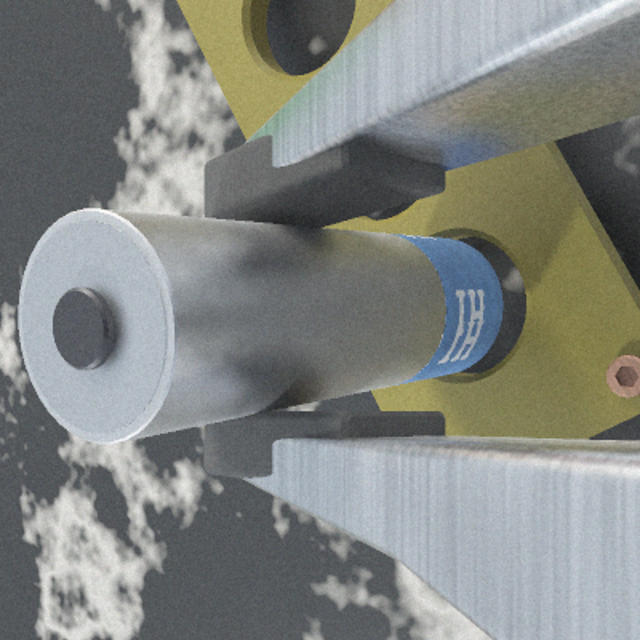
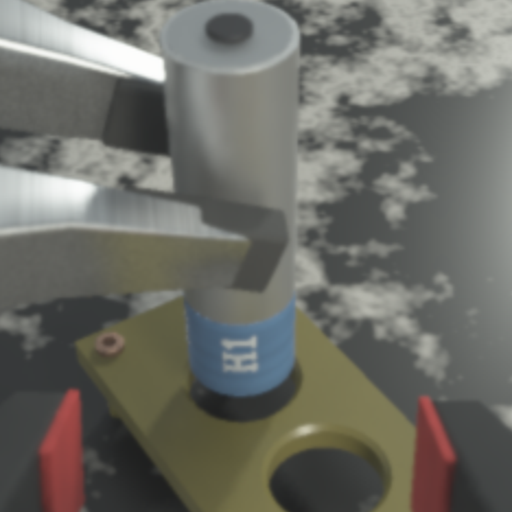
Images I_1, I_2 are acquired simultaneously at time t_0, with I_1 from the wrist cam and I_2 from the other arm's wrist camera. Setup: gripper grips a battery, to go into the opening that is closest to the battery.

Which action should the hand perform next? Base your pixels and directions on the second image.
It's lined up and straight, so guide it straight in.
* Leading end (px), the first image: x=439, y=307
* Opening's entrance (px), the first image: x=456, y=306
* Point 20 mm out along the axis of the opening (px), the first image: x=395, y=310
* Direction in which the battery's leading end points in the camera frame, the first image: [0.58, -0.13, 0.81]
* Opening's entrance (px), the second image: x=242, y=376
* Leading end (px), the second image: x=241, y=357
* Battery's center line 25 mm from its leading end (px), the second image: x=238, y=262
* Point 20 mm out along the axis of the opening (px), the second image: x=239, y=305
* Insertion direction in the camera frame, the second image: [0.00, 0.64, 0.77]
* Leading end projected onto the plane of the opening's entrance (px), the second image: x=242, y=377
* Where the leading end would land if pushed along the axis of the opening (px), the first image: x=455, y=306
